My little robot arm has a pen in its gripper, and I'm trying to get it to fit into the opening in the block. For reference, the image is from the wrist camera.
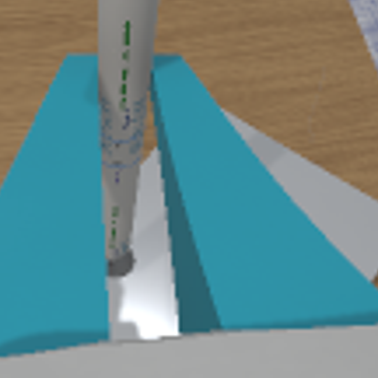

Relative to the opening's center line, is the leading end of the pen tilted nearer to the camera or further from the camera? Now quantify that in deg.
0°

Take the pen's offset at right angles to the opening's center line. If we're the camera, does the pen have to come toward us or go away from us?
away from us

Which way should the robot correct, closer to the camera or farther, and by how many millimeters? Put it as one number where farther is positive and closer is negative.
+5 mm
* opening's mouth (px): x=115, y=260
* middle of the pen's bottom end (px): x=110, y=263
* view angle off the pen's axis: 21°
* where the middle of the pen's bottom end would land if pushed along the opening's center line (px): x=109, y=276
